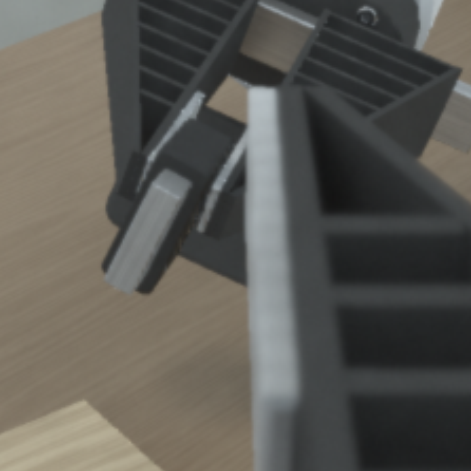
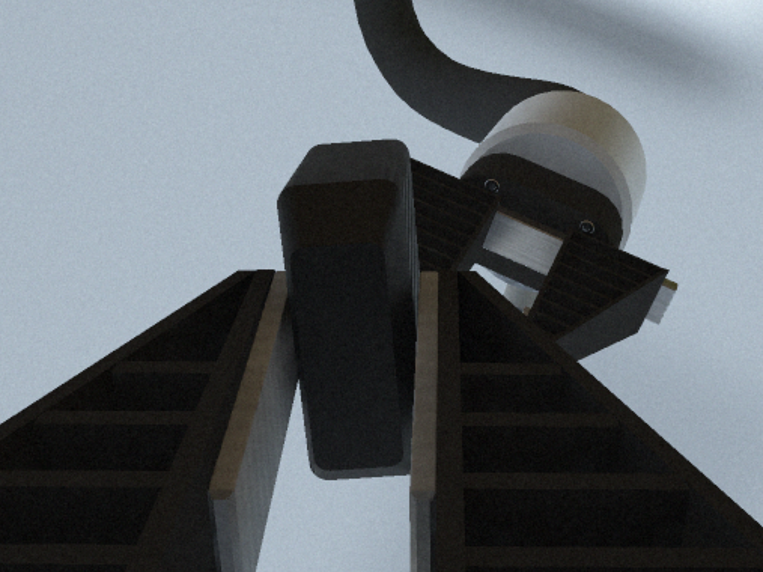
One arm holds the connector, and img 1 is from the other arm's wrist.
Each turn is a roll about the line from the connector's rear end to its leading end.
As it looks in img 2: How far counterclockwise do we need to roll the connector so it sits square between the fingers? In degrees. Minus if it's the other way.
-4.5
